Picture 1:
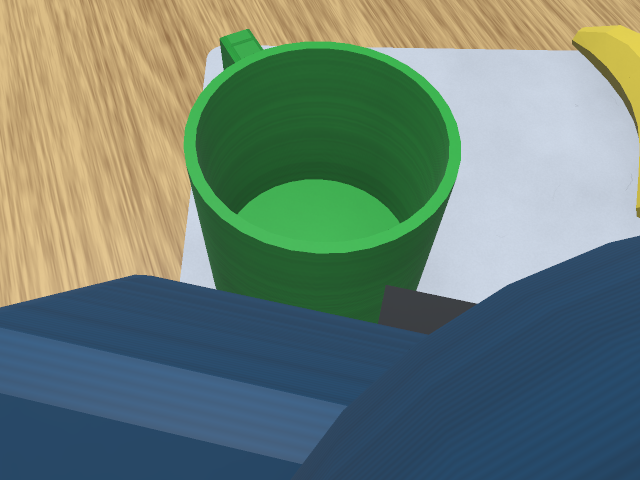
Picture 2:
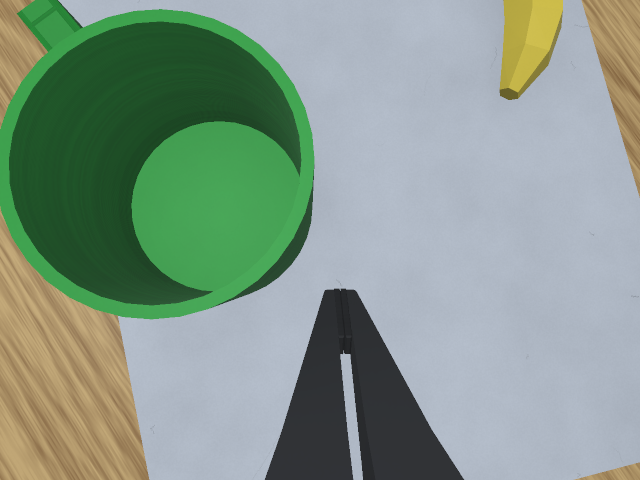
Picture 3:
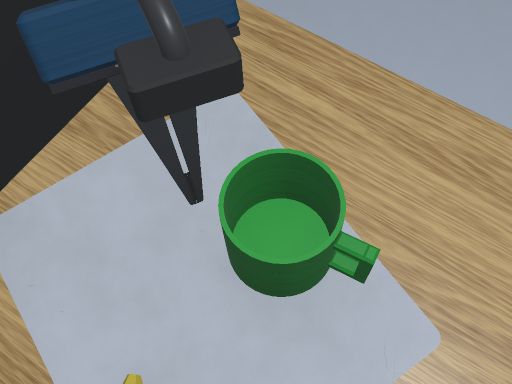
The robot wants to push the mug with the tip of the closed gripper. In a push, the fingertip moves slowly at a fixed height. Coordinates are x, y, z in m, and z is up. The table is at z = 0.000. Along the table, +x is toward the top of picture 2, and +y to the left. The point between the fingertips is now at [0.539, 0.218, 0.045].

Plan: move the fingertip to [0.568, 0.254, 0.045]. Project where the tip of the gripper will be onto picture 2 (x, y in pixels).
[231, 209]

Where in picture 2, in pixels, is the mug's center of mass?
[192, 181]

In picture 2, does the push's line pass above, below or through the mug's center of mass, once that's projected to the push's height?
Through it

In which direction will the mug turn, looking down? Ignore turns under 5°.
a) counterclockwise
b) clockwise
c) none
c
